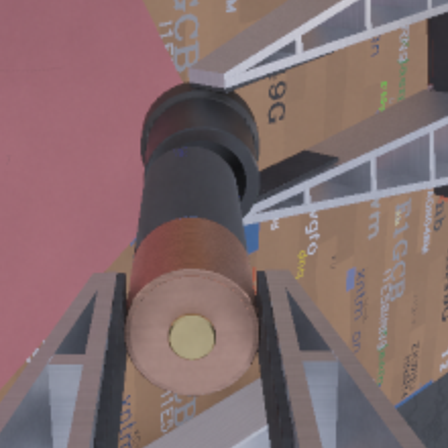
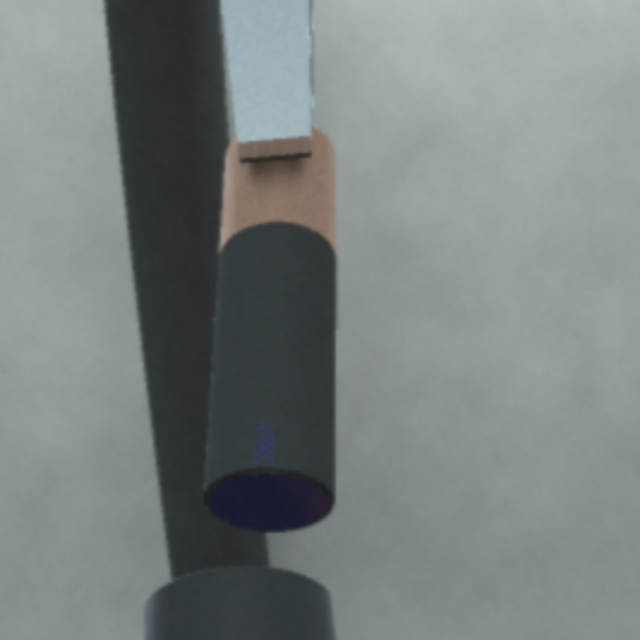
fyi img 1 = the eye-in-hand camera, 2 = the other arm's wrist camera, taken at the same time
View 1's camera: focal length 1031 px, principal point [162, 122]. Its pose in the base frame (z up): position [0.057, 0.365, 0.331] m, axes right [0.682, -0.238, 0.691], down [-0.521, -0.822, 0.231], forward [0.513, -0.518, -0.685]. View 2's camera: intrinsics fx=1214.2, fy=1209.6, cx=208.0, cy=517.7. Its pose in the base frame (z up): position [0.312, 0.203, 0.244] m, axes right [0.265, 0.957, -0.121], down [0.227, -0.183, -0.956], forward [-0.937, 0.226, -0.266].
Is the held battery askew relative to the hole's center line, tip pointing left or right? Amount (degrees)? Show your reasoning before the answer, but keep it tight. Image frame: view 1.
Tip at [190, 191]
50 mm back along its center line: [191, 290]
If it were straight, that would be at [192, 319]
The difference has a component of 0.0 px left
At about 6.77 px/mm, that's 0.0 / 6.77 = 0.0 mm
Its rear end leans asin(0.0 / 50) = 0° that way
Answer: 0°

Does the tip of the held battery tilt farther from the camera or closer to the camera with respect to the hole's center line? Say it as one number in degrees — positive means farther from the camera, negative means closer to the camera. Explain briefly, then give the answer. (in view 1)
If it were straight, the held battery would be seen about 22° from end-on
It's seen about 17° from end-on
Its rear end leans 22 - 17 = 5° closer to the camera, so its tip points farther from the camera
Answer: 5

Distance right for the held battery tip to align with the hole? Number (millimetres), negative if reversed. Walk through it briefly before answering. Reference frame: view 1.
Tip at [190, 191], hole at [201, 182]
Gap along the axis ≈ 16.5 mm
Pushed straight in, it lands at [189, 161]
Its miss has a component of 11.5 px left
Scale that way ≈ 4.76 px/mm
Offset = 11.5 / 4.76 = 2.4 mm
Answer: 2.4

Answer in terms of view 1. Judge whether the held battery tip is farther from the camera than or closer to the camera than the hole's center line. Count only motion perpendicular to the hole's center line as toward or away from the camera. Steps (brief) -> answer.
View 1: tip at [190, 191], hole at [201, 182]
View 2: tip at [268, 503], hole at [238, 606]
Let g be the gap along the axis, d the offset away from view 1's camera, and s the offset to the right in view 1
s ≈ -2.4 mm
In view 1 it looks 1.6 mm out along the axis: 0.37 g + 0.93 d + 0.01 s = 1.6
In view 2 it looks 14.1 mm out along the axis: 0.91 g - 0.02 d + 0.42 s = 14.1
Solving: g = 16.5 mm, d = -4.8 mm
Answer: Closer
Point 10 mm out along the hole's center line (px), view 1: [202, 201]
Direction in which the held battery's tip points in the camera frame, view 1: [0.02, -0.23, 0.97]
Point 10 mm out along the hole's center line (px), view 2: [234, 539]
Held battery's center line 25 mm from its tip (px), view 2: [274, 357]
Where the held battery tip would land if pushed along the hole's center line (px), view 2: [276, 611]
